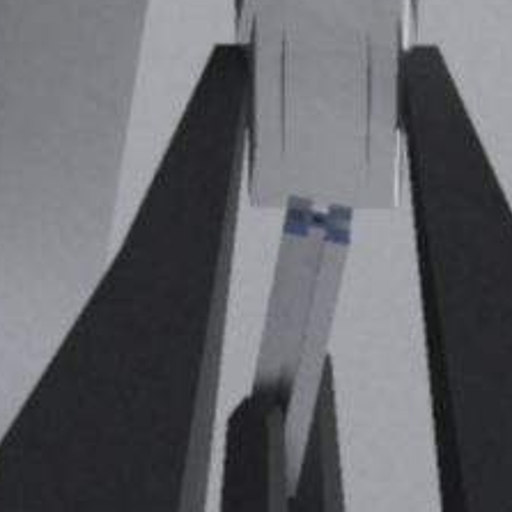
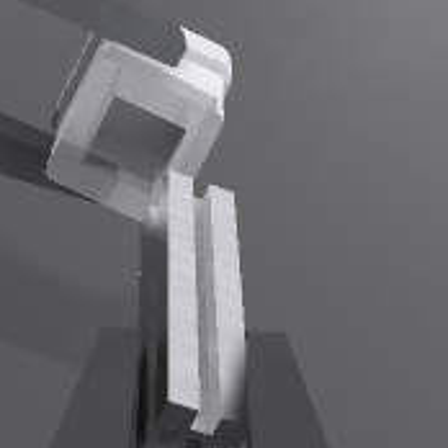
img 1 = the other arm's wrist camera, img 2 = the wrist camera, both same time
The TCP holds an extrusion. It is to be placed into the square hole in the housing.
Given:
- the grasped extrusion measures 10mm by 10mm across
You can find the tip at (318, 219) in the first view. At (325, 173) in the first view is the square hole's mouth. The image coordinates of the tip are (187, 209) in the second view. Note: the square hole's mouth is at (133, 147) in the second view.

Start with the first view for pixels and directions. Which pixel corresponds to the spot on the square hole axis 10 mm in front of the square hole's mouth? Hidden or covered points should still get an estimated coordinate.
(325, 238)

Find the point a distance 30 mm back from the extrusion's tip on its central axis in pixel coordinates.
(286, 376)

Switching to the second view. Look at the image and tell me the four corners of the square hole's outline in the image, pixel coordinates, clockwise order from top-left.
(115, 95), (187, 130), (152, 197), (80, 163)

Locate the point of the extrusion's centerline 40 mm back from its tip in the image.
(191, 391)

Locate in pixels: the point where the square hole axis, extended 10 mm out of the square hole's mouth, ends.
(130, 169)

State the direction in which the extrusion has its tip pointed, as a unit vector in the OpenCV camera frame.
[0.00, -0.54, 0.84]

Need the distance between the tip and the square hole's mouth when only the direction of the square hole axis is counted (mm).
12.1 mm

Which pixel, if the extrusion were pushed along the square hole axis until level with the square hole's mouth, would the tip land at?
(188, 180)

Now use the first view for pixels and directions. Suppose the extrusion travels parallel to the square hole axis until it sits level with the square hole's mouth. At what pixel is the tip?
(318, 145)

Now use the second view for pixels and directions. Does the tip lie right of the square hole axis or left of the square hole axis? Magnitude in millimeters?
right, 8.5 mm

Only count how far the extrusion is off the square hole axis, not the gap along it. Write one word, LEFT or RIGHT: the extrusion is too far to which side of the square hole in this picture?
RIGHT

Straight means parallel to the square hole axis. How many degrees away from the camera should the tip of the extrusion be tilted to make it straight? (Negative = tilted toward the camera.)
11°

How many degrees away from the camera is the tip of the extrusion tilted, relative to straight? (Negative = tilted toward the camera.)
-11°

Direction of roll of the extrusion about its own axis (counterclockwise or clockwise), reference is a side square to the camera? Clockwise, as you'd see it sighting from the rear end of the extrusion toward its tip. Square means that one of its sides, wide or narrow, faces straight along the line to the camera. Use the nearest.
clockwise

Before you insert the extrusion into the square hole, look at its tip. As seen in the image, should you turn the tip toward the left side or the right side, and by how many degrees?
The right side, 3 degrees

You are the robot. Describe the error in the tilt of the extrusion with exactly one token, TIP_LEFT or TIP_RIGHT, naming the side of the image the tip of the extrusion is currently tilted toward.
TIP_LEFT

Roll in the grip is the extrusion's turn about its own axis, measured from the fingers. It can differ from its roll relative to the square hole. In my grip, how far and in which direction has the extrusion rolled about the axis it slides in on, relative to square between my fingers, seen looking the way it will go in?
22° clockwise

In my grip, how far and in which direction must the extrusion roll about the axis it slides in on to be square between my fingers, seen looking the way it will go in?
22° counterclockwise

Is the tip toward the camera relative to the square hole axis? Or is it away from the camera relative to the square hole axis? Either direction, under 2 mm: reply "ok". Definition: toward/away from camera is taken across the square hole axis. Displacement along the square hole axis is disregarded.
away

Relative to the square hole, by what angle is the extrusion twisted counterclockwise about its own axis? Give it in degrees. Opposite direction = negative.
3

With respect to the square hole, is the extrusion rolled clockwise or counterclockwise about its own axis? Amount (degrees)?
counterclockwise, 3°
